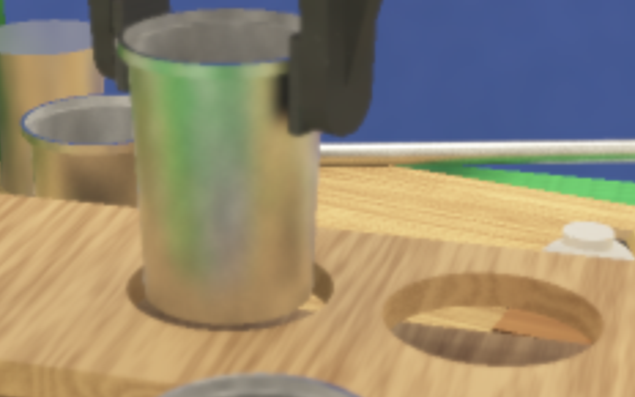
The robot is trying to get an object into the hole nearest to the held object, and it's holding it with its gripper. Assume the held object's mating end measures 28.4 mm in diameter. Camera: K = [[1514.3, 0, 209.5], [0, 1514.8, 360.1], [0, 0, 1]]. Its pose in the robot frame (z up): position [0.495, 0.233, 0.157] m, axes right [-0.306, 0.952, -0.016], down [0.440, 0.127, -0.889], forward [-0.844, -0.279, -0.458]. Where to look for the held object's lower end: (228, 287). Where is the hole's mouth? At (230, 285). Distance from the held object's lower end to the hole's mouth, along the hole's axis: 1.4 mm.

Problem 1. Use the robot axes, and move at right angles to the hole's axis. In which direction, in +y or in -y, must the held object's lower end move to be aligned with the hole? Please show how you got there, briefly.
Move right ≈ 0.2 mm, along [-0.30, 0.95, 0.00]
Move away from the camera ≈ 4.0 mm, along [-0.95, -0.30, 0.00]
y: 0.2 × 0.95 + 4.0 × -0.3 = -1.0 mm
=> -y
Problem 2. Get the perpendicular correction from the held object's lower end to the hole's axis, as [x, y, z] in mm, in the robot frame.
[-3.9, -1.0, 0.0]
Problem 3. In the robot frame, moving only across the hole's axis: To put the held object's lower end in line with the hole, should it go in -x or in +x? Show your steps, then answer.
Move right ≈ 0.2 mm, along [-0.30, 0.95, 0.00]
Move away from the camera ≈ 4.0 mm, along [-0.95, -0.30, 0.00]
x: 0.2 × -0.3 + 4.0 × -0.95 = -3.9 mm
=> -x
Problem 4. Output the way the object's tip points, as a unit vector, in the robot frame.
[0.00, 0.00, -1.00]
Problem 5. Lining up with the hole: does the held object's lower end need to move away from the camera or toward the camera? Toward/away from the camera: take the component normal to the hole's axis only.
away
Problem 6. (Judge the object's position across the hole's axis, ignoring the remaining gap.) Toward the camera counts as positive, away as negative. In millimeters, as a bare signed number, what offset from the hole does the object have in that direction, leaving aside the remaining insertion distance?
4.0
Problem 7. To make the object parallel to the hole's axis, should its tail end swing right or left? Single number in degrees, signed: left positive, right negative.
0
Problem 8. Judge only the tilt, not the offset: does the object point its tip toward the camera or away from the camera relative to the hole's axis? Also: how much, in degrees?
0°
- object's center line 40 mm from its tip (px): (226, 56)
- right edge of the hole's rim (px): (333, 284)
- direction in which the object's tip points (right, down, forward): [0.02, 0.89, 0.46]
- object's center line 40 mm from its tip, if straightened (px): (226, 56)
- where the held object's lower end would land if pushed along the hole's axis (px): (228, 295)
